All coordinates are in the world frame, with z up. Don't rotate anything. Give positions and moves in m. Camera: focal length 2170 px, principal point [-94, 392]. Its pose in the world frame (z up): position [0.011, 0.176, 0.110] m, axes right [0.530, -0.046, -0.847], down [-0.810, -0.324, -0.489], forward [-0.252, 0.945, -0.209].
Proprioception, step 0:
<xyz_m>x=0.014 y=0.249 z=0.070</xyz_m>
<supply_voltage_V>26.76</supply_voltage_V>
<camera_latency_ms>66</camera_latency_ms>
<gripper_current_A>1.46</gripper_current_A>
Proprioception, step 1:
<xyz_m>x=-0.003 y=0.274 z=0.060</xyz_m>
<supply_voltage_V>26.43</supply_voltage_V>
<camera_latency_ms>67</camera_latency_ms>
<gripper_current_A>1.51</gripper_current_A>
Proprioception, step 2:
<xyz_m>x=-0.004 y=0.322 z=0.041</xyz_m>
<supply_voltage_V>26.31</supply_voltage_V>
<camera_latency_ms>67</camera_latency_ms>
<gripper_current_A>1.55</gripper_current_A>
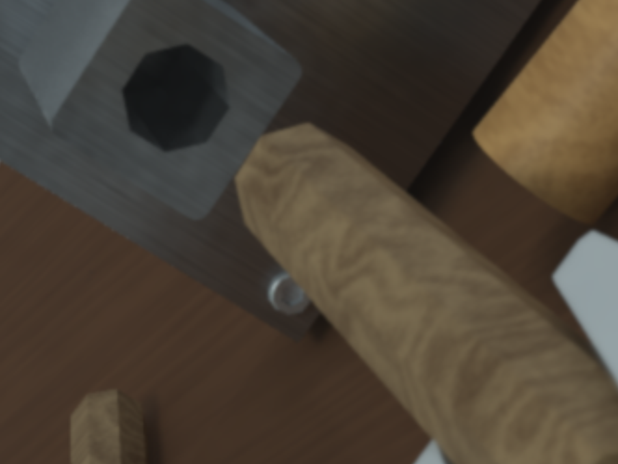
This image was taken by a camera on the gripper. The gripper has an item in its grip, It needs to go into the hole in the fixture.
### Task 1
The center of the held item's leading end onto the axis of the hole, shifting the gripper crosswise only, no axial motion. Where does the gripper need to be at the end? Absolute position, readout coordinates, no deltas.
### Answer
x=-0.006 y=0.322 z=0.046
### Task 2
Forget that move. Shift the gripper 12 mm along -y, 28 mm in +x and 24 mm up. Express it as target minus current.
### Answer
x=0.028 y=-0.012 z=0.024
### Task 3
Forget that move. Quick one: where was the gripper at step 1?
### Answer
x=-0.003 y=0.274 z=0.060
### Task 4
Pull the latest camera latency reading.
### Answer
67 ms
